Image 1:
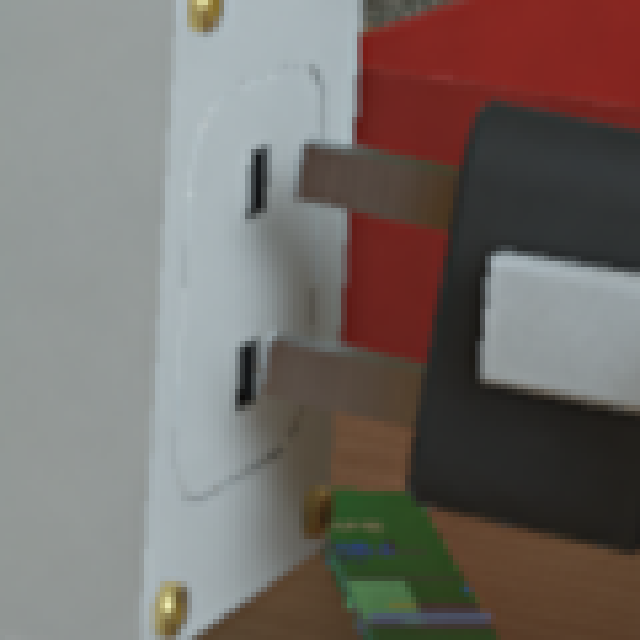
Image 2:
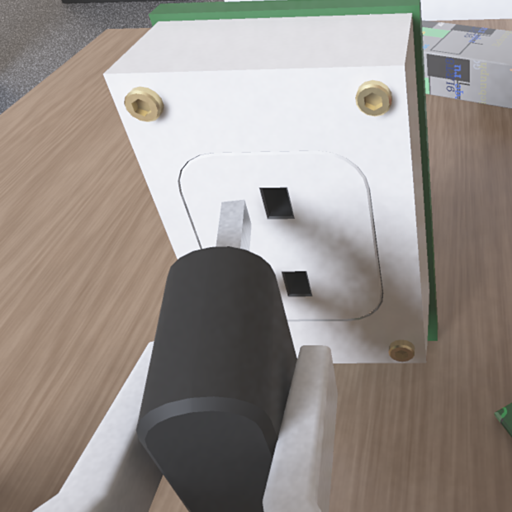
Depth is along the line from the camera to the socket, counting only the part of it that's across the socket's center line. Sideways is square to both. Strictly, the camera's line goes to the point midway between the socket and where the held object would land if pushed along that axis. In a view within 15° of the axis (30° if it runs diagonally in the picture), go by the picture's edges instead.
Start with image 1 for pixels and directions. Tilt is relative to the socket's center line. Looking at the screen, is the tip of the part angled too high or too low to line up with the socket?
Too high
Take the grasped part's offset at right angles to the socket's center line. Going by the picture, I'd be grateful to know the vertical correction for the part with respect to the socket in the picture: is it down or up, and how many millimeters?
Down, 2.0 mm
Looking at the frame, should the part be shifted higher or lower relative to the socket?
Lower
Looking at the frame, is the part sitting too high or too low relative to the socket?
Too high
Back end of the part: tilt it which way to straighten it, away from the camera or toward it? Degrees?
Toward the camera, 12°
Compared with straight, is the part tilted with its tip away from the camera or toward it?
It's tilted with its tip toward the camera.
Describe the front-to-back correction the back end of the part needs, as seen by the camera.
Leaning toward the camera
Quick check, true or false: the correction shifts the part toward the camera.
False
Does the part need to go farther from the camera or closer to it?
Farther from the camera, by 6.4 mm.
